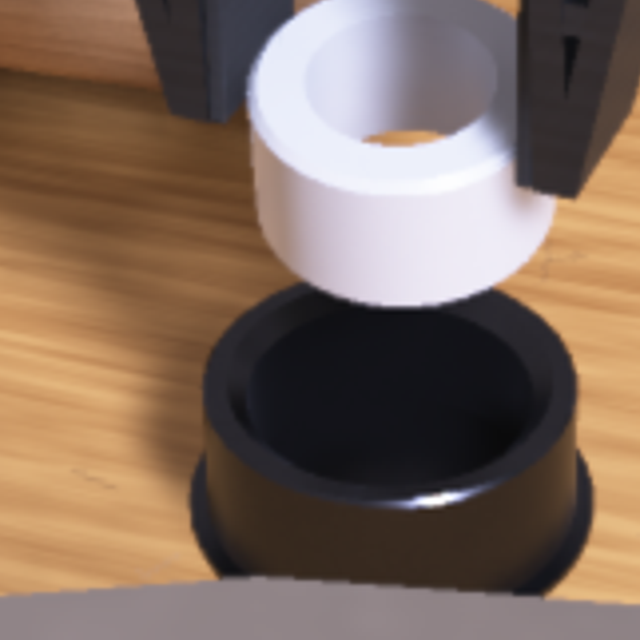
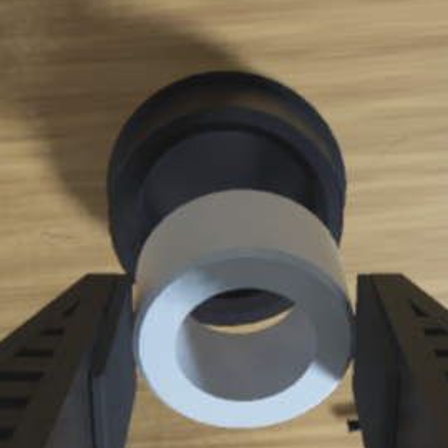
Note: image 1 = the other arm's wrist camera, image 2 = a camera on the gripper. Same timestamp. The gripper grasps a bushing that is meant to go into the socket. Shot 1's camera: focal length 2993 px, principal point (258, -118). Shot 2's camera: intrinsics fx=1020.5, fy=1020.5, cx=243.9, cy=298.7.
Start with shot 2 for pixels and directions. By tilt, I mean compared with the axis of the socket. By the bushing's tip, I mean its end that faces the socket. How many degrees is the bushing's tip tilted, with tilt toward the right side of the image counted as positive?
-3°
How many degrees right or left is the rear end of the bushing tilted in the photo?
3° right.
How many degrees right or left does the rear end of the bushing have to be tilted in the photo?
3° left.
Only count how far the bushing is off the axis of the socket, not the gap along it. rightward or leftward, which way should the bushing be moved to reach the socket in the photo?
leftward
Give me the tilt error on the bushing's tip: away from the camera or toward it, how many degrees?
Toward the camera, 10°
